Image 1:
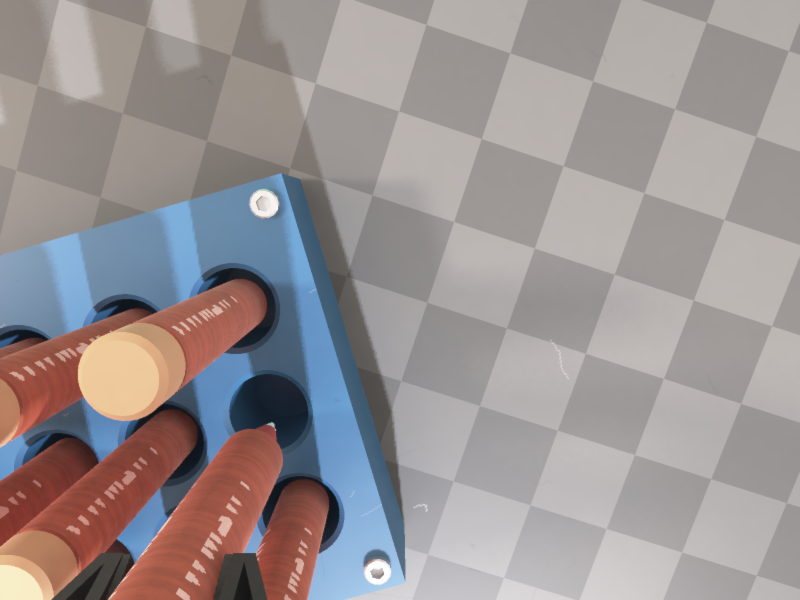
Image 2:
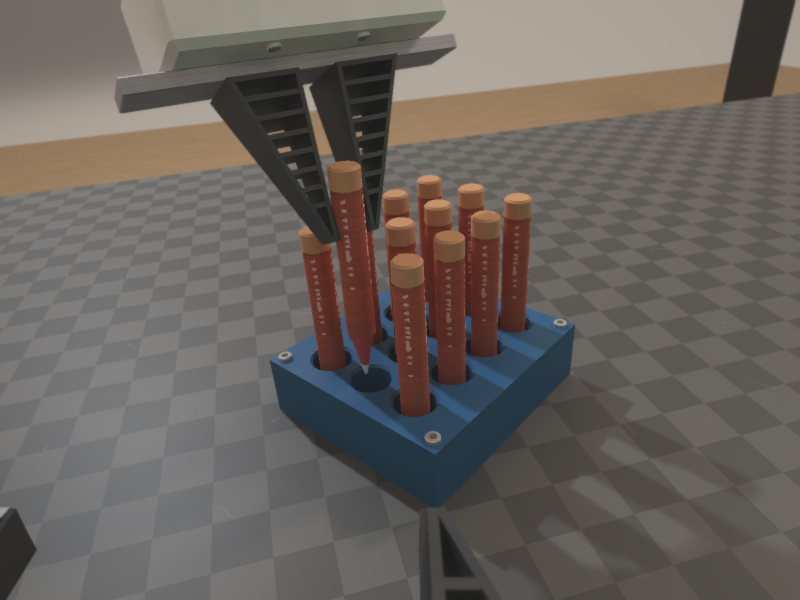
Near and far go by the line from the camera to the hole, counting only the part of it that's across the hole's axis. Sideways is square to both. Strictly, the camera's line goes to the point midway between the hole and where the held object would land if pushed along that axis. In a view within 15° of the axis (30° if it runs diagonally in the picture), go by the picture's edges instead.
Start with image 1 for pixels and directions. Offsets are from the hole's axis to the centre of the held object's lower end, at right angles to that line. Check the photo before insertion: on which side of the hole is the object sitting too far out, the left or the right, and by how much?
The right, 2.1 mm
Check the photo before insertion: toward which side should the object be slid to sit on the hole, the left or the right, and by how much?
The left, 2.1 mm
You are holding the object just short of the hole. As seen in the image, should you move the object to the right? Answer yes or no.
No
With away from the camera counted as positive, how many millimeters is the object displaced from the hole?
1.0 mm
